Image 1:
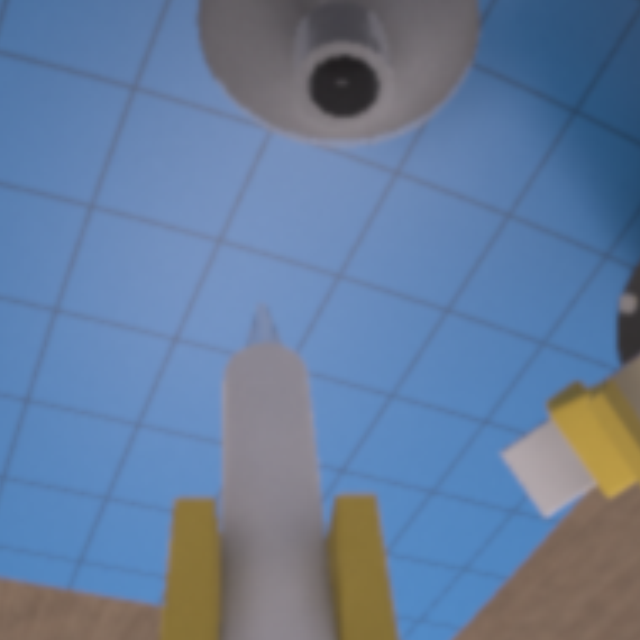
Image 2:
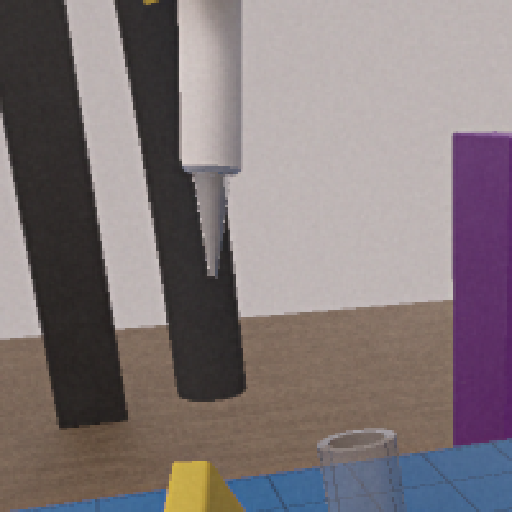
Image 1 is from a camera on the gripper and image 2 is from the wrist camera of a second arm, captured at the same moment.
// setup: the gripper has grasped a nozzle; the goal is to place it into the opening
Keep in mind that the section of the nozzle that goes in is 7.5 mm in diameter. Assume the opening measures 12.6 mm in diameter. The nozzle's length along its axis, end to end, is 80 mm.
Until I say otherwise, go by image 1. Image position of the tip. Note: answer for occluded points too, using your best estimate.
[262, 306]
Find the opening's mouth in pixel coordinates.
[343, 86]
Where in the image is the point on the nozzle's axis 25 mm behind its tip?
[266, 395]
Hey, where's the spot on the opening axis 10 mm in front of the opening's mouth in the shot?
[345, 111]
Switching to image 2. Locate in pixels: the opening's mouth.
[356, 439]
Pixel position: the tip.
[213, 276]
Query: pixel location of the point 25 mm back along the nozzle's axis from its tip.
[211, 145]
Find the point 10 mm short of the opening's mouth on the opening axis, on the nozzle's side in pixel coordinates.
[350, 394]
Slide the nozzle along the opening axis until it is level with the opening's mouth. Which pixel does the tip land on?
[247, 457]
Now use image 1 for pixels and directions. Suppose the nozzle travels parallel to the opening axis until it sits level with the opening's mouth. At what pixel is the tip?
[270, 182]
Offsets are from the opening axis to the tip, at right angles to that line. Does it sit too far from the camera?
Yes.
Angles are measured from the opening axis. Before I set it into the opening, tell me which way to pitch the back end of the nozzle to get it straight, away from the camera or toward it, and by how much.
Away from the camera by 9°
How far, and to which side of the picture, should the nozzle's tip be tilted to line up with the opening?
4° to the right
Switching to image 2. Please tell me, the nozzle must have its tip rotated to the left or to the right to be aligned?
To the right.
